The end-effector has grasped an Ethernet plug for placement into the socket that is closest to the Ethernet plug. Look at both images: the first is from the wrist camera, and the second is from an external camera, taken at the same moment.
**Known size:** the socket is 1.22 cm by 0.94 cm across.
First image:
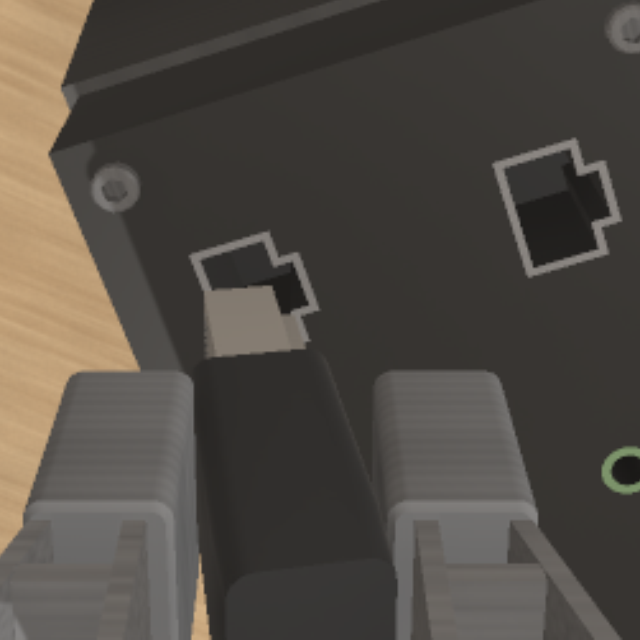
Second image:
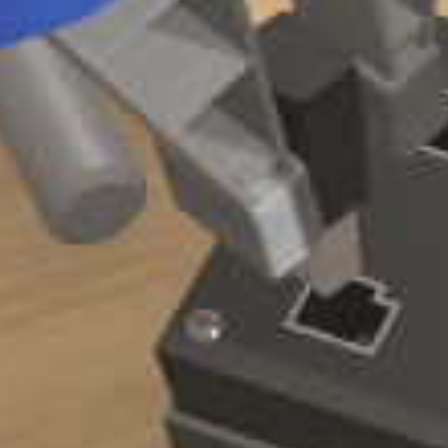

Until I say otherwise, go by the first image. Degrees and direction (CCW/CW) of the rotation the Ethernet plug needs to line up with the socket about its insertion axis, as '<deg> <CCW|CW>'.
18 CCW
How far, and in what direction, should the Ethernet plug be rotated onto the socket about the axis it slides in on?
18 degrees counterclockwise
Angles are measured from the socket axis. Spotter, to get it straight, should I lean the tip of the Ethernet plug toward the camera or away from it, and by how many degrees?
Toward the camera, 3°
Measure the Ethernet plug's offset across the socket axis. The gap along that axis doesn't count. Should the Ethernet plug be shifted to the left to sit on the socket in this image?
No
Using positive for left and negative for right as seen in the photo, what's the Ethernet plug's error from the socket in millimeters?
+0.8 mm
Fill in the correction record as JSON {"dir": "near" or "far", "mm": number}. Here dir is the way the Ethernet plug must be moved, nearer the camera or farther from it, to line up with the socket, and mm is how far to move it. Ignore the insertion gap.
{"dir": "far", "mm": 2.0}
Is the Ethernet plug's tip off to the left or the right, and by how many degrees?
The left, 9°
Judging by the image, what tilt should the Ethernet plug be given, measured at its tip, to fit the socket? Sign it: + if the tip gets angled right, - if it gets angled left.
9°
